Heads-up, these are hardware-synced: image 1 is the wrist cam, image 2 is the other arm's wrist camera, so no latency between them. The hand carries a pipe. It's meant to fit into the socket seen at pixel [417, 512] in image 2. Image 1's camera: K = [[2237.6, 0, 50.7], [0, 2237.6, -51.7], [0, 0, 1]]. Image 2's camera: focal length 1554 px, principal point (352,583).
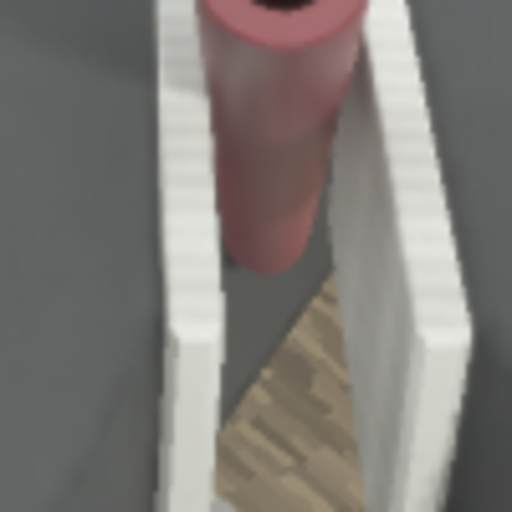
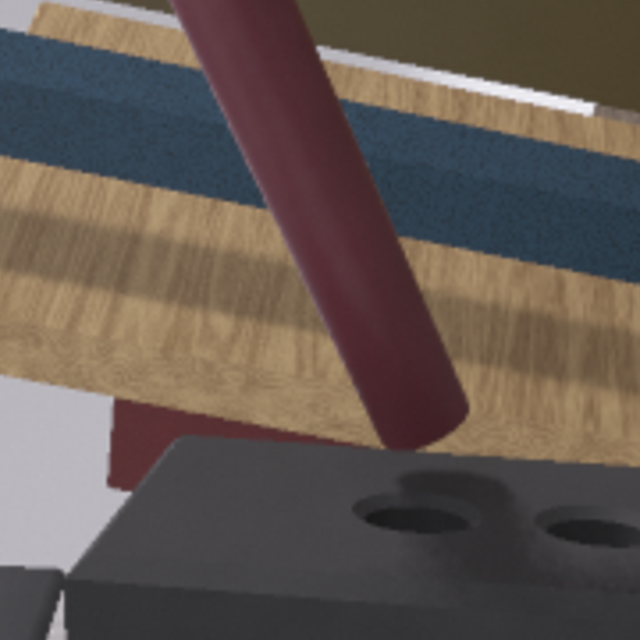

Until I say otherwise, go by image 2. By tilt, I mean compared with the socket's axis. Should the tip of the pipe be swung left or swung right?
It should be swung left.
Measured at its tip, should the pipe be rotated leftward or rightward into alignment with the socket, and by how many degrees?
Leftward, 24.0°
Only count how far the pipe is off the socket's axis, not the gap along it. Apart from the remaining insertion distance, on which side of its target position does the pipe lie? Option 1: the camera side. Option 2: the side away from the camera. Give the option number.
2
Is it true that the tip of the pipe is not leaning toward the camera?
Yes
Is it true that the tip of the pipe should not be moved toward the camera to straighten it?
No
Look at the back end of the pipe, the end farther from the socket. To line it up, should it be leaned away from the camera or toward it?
Away
